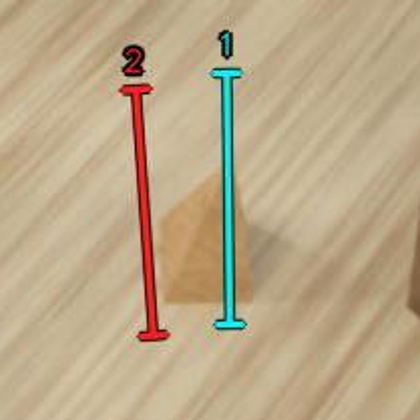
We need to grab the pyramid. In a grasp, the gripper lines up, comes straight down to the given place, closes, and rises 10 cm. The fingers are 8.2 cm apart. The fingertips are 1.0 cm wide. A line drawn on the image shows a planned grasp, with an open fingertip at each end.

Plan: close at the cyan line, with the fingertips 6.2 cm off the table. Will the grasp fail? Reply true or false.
false
